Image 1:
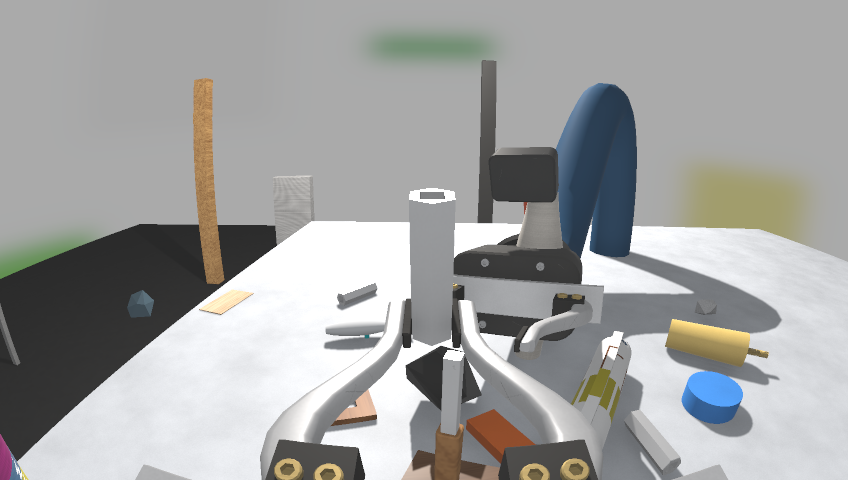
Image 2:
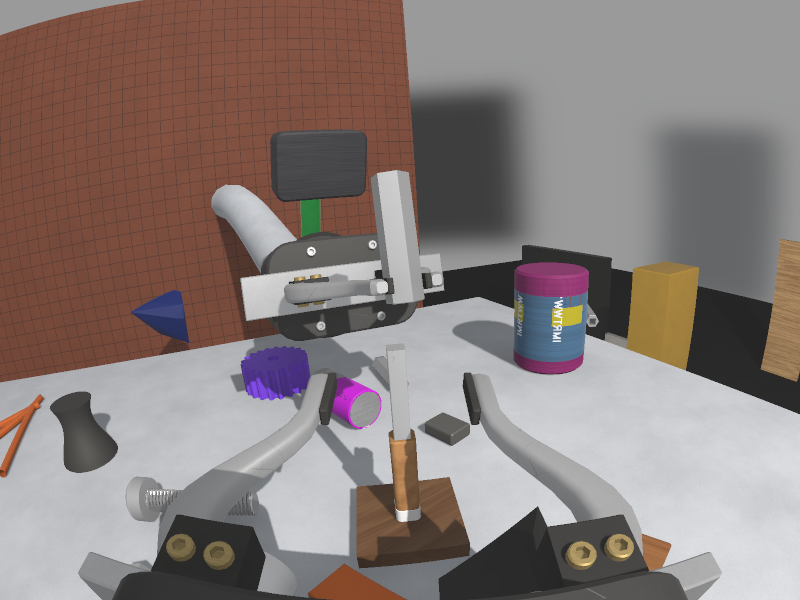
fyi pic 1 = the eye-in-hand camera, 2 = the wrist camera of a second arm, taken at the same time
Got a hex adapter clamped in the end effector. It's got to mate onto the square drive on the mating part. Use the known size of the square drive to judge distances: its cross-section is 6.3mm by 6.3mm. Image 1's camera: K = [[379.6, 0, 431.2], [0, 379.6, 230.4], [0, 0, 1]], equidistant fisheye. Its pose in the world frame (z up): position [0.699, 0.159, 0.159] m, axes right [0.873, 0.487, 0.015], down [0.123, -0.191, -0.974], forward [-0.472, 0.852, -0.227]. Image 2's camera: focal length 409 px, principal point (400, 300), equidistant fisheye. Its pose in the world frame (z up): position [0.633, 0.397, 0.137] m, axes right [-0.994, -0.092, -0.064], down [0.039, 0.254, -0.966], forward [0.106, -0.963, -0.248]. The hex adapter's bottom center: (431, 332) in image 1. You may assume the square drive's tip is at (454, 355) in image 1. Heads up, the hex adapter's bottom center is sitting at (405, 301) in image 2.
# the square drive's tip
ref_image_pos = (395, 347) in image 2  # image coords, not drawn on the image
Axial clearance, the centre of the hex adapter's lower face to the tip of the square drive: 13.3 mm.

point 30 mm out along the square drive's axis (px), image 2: (389, 261)
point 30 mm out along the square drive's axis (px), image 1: (457, 277)
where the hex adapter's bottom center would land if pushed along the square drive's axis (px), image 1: (431, 366)
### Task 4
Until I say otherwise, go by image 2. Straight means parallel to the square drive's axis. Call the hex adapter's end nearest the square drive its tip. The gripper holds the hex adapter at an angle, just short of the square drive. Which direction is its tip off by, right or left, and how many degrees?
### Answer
Right, 3.3 degrees
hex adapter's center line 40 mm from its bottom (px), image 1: (432, 217)
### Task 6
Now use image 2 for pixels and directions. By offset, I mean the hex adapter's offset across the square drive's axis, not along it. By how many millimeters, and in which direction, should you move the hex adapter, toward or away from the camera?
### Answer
10.1 mm toward the camera
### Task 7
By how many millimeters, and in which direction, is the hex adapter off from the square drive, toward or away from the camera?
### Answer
10.1 mm away from the camera
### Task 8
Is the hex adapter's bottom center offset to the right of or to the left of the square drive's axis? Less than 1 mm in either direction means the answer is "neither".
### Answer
right
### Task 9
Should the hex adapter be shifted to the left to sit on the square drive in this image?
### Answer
Yes
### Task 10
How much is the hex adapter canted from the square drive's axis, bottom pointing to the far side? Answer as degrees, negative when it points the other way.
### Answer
-9.6
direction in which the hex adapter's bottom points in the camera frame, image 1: [0.00, 0.92, 0.39]
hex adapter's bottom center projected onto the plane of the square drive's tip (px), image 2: (407, 336)
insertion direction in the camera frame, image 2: [0.06, 0.97, 0.25]
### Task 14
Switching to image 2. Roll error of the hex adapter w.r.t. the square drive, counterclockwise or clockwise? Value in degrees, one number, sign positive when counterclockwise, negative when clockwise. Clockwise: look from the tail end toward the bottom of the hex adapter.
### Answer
19.1
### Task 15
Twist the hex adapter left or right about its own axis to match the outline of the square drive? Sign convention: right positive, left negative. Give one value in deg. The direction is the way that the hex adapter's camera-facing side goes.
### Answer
-19.1
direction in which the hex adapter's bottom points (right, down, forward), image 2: [0.12, 0.99, 0.08]
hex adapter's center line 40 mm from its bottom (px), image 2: (391, 191)
